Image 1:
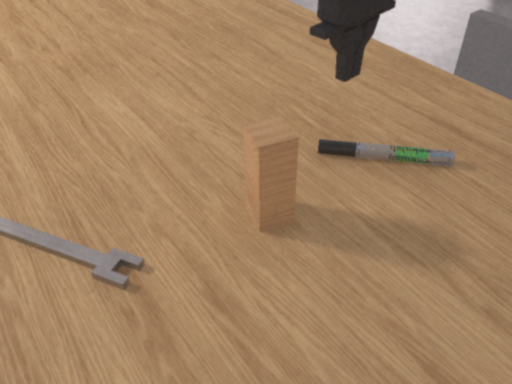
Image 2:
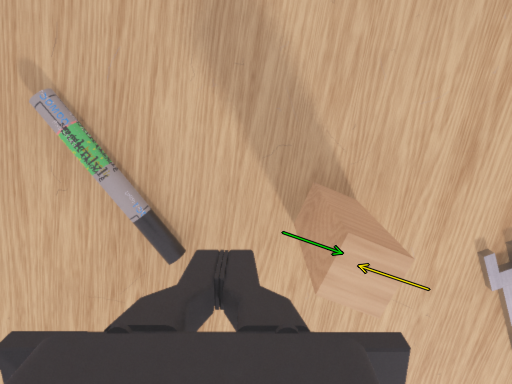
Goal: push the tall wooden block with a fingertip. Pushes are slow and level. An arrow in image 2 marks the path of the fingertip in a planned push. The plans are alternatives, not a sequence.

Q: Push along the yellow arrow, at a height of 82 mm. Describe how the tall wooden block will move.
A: It starts to tip over.

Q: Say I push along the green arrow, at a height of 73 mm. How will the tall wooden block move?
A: It starts to tip over.
